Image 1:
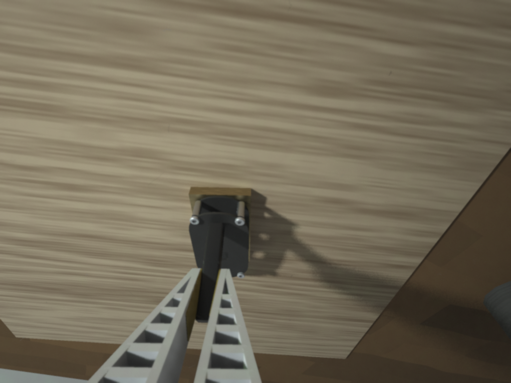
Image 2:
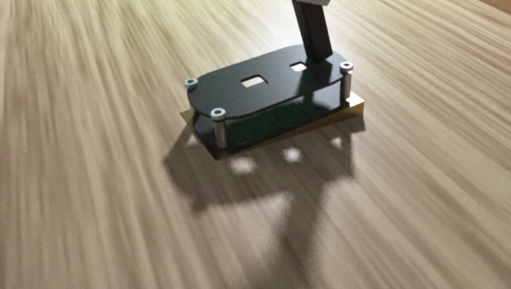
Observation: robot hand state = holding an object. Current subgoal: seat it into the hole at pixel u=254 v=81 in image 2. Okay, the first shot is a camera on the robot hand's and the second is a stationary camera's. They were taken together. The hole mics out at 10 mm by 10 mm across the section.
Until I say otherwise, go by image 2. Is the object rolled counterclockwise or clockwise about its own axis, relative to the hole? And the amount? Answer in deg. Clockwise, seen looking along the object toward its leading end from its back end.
0°
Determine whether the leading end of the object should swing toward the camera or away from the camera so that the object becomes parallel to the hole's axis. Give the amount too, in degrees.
toward, 7°
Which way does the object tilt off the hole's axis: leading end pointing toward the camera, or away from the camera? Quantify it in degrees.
away, 7°
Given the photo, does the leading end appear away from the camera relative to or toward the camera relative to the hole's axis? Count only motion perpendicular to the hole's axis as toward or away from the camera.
away
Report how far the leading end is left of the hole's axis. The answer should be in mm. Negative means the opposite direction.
-30.0
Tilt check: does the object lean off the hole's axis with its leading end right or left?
right
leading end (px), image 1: (216, 225)
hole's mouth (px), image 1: (221, 256)
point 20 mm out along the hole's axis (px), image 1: (218, 281)
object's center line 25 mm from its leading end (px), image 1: (212, 264)
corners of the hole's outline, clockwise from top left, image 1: (213, 251), (227, 252), (228, 260), (214, 259)
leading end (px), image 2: (319, 55)
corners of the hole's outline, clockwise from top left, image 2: (239, 80), (258, 73), (269, 83), (249, 90)
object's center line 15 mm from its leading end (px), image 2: (313, 28)
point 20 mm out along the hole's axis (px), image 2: (250, 40)
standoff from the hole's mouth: 1.3 mm
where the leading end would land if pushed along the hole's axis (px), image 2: (319, 57)
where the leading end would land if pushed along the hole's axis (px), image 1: (216, 224)
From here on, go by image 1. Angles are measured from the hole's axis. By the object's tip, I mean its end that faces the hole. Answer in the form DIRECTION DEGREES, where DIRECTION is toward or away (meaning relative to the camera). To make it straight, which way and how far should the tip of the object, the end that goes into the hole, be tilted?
away 14
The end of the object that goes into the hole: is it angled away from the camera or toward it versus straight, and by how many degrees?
Toward the camera, 14°
